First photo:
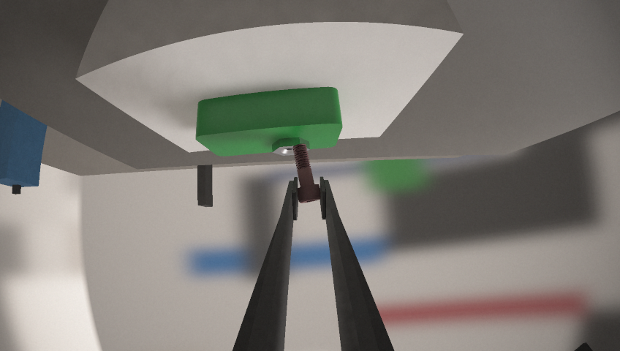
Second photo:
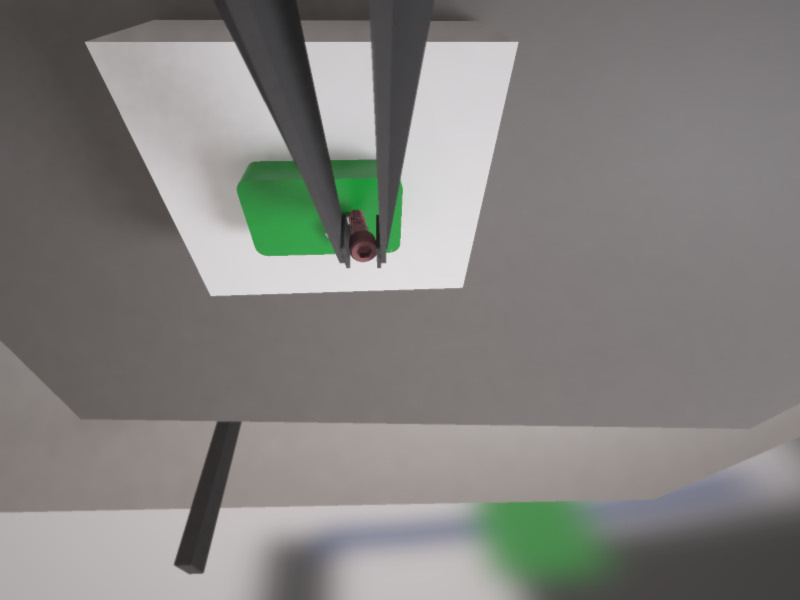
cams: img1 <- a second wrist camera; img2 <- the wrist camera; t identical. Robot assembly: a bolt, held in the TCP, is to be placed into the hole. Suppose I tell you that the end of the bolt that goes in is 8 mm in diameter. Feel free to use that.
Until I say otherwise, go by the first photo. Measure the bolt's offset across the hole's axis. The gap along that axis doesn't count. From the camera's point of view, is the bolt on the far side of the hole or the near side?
The near side
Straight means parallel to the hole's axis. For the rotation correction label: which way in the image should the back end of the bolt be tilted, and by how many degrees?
Left, 7°
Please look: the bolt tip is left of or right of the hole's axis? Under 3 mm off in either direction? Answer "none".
Right
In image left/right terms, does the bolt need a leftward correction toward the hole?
Yes
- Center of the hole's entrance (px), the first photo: x=291, y=150
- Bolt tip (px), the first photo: x=299, y=146
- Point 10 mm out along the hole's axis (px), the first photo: x=292, y=167
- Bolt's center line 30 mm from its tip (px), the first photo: x=310, y=198
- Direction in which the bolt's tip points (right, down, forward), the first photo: [-0.20, -0.96, 0.20]
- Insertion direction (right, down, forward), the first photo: [-0.08, -0.98, 0.18]
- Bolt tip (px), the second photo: x=356, y=216
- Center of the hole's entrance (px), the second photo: x=347, y=233
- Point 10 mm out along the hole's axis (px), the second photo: x=346, y=245
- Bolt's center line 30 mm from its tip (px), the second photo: x=363, y=250
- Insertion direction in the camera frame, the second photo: [-0.06, -0.71, 0.70]
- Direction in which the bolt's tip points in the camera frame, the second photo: [-0.18, -0.68, 0.71]
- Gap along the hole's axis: 0.6 mm
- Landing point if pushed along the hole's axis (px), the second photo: x=356, y=215
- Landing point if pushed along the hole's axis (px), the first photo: x=299, y=145
